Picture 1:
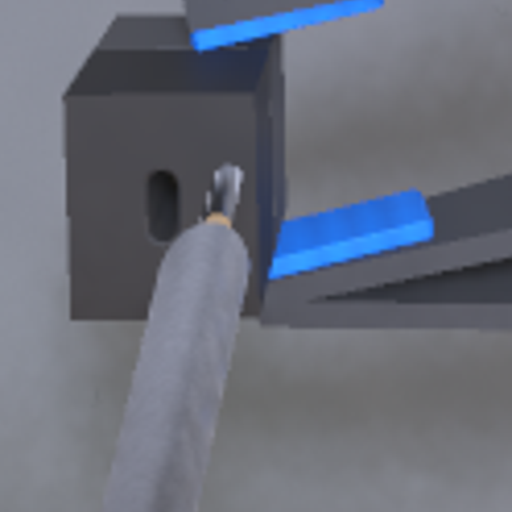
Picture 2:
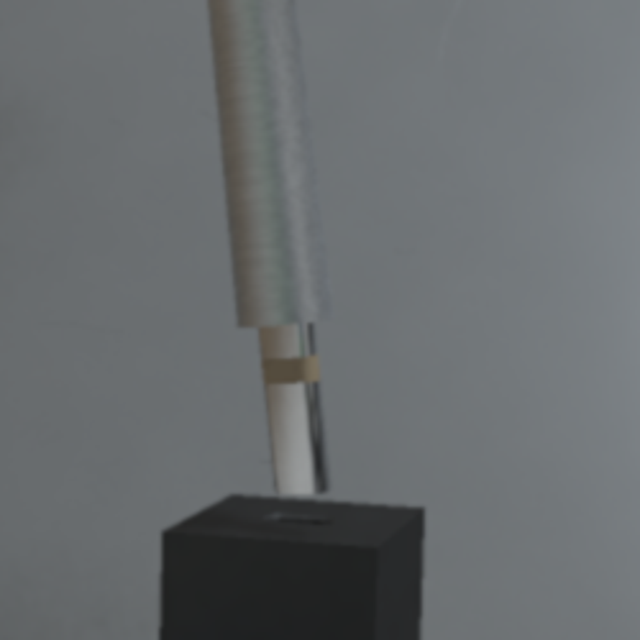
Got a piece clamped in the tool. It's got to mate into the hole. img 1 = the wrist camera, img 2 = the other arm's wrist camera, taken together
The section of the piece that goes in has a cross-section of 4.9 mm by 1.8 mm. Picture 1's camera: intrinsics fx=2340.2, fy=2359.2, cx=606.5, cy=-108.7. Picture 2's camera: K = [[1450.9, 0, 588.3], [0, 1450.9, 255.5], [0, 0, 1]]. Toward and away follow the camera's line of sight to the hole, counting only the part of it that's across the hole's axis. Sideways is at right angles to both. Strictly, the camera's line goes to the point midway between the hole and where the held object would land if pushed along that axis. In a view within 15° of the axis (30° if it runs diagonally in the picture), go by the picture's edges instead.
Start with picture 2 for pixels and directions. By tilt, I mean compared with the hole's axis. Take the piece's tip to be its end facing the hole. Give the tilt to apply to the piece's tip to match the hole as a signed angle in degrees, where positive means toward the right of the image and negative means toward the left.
-7.6°

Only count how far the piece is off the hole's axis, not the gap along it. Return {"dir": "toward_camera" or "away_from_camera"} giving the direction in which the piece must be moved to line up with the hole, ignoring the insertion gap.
{"dir": "away_from_camera"}

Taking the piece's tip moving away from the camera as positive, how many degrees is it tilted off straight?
-2.7°

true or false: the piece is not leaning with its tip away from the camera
true
